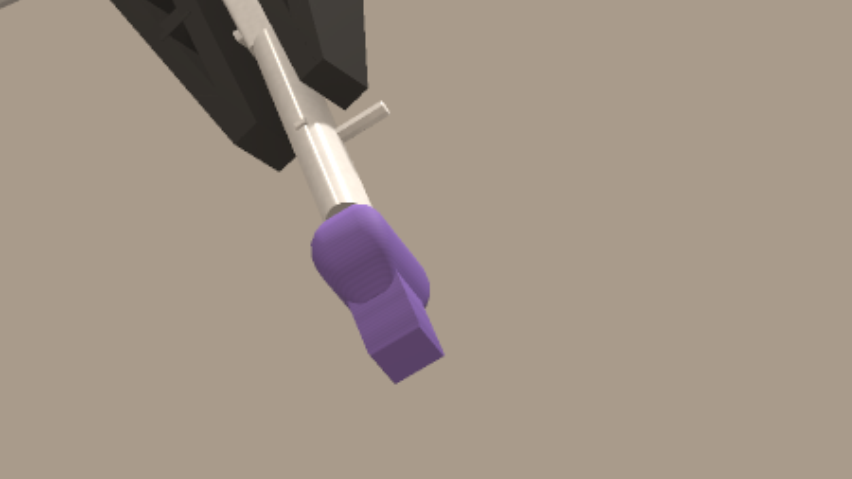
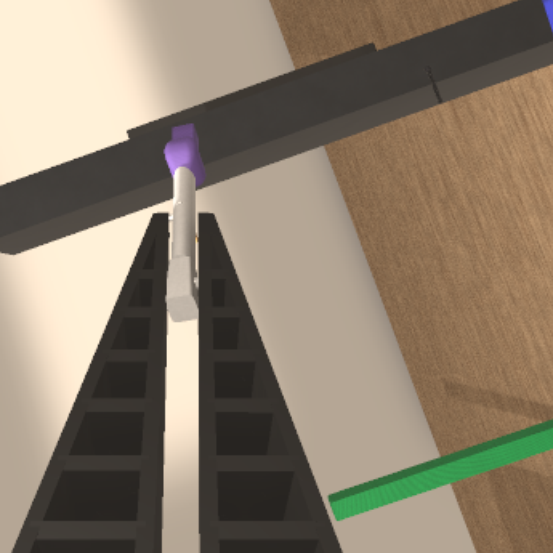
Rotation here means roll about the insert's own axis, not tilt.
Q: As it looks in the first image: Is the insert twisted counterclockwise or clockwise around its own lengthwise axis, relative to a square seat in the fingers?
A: Clockwise

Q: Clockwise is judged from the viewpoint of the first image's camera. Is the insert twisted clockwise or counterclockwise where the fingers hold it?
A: Clockwise

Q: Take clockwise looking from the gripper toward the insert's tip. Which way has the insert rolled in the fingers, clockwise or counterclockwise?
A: Counterclockwise

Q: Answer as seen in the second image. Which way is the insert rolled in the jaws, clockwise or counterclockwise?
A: Counterclockwise
